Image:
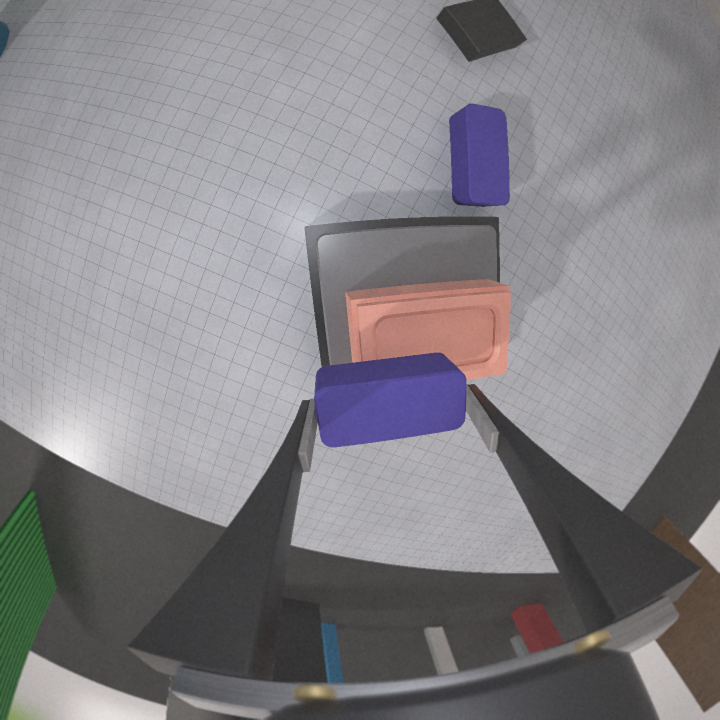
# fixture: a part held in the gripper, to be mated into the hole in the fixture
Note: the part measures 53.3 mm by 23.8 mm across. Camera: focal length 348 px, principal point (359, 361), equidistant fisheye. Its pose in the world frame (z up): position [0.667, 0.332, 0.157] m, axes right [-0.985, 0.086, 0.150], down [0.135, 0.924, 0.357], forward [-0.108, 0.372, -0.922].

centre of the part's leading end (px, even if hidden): (384, 386)
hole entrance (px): (441, 343)
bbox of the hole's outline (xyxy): [375, 307, 498, 380]
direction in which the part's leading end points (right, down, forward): [-0.09, -0.32, 0.94]
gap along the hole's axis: 0.0091 m
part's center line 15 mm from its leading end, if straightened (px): (392, 403)
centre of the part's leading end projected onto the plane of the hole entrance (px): (379, 377)
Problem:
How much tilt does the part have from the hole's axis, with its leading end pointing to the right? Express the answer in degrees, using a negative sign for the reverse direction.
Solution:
+3
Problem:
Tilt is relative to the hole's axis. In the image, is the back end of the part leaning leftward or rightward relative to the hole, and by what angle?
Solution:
Leftward, 3°
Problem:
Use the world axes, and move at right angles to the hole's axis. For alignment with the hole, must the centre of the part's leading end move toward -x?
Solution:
yes
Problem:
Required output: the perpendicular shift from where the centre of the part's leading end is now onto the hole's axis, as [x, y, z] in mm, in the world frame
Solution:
[-27.9, -11.7, 0.0]
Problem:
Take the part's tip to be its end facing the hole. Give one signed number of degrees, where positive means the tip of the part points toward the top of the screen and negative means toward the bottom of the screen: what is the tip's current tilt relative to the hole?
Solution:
-3
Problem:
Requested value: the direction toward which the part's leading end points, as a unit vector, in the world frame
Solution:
[-0.06, 0.05, -1.00]
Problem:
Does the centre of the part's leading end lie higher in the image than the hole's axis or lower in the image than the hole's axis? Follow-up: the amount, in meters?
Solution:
0.0141 m lower
